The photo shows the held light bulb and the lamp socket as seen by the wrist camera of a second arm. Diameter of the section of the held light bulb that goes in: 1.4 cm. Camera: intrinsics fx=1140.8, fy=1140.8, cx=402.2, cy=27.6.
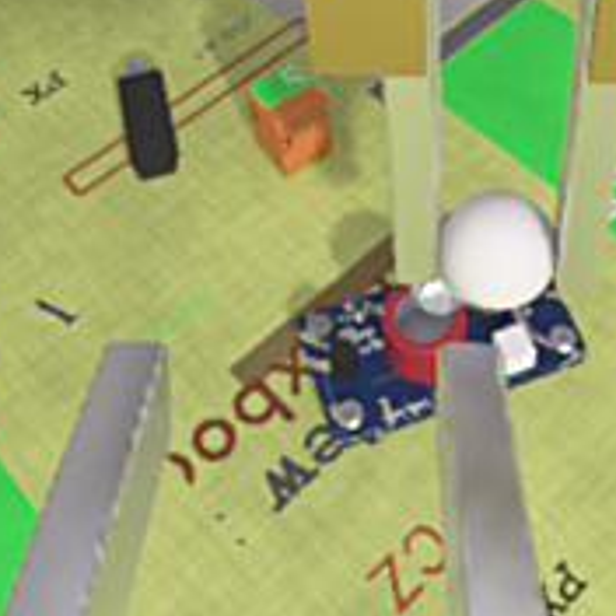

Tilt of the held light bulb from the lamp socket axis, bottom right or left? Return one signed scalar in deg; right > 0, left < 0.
-27
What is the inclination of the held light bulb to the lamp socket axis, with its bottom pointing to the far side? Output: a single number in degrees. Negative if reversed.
15
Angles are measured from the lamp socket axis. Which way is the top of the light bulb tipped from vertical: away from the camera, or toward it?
toward
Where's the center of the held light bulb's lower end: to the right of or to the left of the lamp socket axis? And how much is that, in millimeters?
Right, 3.0 mm
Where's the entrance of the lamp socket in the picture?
(423, 315)
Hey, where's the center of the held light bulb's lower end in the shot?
(435, 285)
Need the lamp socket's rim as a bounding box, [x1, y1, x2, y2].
[394, 289, 452, 341]
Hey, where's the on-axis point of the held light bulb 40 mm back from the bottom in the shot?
(521, 234)
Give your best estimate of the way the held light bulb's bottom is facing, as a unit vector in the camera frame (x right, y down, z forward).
[-0.43, 0.45, 0.78]
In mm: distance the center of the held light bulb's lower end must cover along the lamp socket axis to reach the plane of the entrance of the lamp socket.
16.1 mm
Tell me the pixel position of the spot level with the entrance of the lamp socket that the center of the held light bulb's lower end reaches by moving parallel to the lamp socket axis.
(436, 320)
